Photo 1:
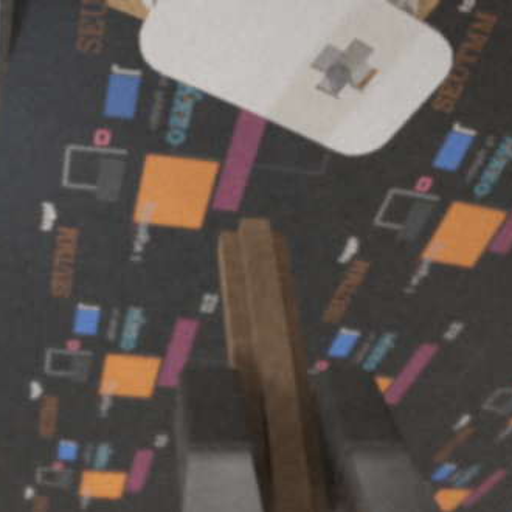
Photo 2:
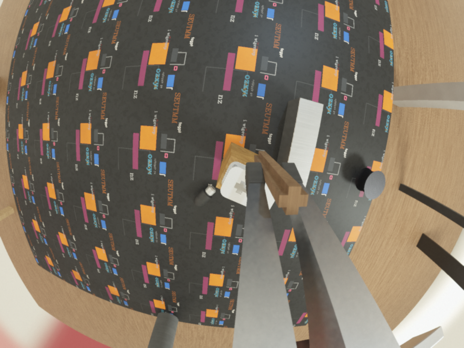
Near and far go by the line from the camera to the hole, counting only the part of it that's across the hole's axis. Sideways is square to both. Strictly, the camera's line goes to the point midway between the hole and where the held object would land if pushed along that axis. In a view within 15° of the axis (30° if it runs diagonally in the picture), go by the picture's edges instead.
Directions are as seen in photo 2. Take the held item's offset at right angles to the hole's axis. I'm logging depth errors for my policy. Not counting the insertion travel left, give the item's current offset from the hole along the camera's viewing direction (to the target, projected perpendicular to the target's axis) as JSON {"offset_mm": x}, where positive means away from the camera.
{"offset_mm": -22.9}
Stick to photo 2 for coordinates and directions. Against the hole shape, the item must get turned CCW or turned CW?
CW
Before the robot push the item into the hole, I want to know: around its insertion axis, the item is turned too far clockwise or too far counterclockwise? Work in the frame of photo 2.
Too far counterclockwise
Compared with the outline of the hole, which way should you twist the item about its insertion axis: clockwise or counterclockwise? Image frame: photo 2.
Twist it clockwise.
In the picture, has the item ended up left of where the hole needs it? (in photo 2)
No
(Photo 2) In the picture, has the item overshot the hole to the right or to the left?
It has overshot to the right.
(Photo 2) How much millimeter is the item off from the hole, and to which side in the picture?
24.4 mm to the right
